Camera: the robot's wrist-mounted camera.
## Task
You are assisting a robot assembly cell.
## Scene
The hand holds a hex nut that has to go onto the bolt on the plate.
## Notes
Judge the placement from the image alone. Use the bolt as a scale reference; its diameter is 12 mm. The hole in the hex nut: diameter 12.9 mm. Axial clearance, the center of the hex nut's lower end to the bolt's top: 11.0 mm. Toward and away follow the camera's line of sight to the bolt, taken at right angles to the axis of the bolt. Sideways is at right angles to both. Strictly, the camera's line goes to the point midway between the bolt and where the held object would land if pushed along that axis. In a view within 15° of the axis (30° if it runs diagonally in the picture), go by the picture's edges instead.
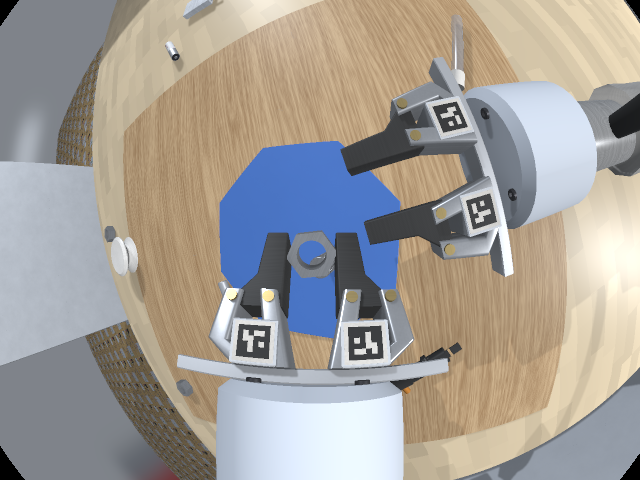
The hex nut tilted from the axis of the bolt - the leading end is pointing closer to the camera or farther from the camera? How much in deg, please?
Farther, 14°
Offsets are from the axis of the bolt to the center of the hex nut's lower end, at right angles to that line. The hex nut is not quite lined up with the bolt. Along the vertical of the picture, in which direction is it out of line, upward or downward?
Upward
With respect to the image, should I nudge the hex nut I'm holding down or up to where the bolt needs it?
down
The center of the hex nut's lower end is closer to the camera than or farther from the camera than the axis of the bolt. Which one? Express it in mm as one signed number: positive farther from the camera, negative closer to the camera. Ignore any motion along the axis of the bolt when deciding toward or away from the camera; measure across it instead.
-5
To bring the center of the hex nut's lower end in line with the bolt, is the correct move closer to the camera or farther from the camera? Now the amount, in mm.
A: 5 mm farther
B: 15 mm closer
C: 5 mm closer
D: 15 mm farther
A
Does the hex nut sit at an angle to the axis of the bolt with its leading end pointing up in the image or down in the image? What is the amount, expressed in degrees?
Up, 9°
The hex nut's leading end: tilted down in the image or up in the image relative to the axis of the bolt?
Up
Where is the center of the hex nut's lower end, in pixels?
(312, 251)
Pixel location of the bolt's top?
(319, 268)
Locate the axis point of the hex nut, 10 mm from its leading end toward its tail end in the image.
(311, 255)
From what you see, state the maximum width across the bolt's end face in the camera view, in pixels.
22 px
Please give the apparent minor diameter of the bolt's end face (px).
20 px
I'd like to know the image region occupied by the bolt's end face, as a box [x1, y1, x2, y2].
[309, 257, 330, 278]
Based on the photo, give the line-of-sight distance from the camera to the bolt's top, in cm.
12.5 cm
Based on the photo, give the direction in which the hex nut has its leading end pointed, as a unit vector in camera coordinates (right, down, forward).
[0.00, -0.09, 1.00]
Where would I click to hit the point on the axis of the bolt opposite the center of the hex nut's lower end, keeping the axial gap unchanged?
(312, 272)
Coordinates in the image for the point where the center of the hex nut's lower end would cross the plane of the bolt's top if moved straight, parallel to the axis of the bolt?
(319, 248)
